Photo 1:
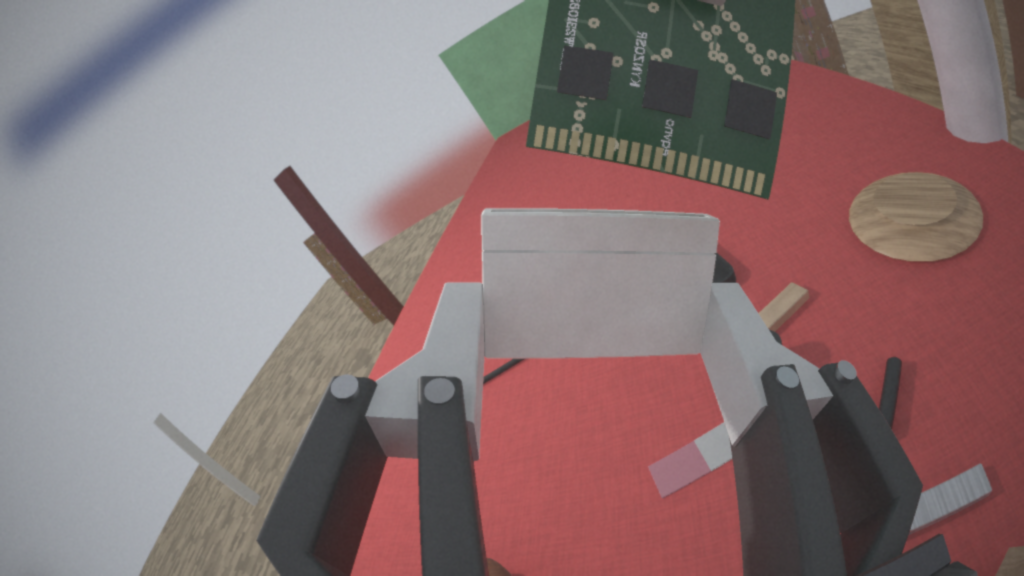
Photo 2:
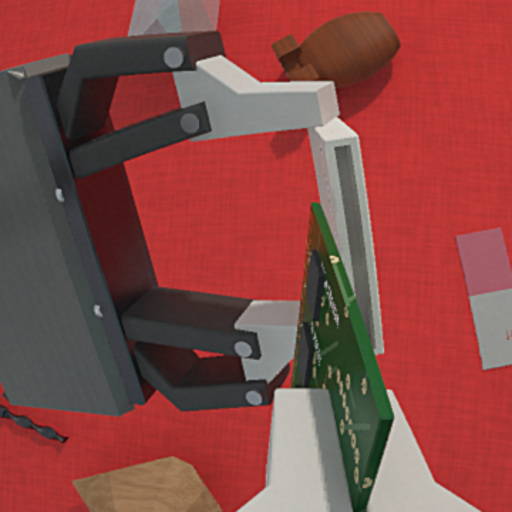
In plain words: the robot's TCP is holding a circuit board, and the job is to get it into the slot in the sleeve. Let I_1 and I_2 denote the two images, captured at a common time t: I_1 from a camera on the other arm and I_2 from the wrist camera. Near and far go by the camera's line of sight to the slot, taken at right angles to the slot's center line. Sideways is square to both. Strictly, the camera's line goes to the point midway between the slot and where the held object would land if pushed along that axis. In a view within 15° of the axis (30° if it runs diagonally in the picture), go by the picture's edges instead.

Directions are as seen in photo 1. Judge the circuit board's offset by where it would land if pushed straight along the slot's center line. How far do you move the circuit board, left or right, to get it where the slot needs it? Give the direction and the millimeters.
8 mm left
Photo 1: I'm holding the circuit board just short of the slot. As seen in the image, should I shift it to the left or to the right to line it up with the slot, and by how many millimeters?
To the left, 8 mm
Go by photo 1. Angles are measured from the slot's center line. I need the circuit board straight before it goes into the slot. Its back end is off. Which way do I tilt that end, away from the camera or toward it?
Toward the camera.
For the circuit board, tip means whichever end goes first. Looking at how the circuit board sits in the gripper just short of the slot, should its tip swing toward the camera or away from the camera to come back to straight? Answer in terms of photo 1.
Its tip should swing 2.7° away from the camera.
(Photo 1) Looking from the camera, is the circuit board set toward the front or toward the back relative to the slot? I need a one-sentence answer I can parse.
It is set toward the front.
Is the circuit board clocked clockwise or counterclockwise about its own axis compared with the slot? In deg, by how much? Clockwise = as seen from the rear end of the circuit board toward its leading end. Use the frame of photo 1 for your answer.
clockwise, 13.4°
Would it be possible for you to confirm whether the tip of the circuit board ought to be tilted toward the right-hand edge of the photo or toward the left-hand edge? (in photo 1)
It ought to be tilted toward the right-hand edge.
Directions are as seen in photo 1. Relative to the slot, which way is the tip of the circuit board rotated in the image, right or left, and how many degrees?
Left, 8.1 degrees
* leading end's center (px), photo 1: (650, 170)
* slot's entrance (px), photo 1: (604, 211)
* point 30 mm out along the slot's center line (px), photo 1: (607, 58)
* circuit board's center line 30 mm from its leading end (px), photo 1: (675, 2)
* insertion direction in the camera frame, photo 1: [0.00, 0.95, 0.33]
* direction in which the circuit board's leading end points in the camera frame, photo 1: [-0.15, 0.94, 0.31]
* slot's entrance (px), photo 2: (358, 254)
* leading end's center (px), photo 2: (303, 305)
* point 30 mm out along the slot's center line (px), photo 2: (391, 322)
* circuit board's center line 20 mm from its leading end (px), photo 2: (318, 374)
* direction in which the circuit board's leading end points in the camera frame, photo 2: [0.01, -0.67, 0.75]
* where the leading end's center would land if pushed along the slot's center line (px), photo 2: (299, 286)
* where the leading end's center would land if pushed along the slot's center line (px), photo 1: (647, 224)
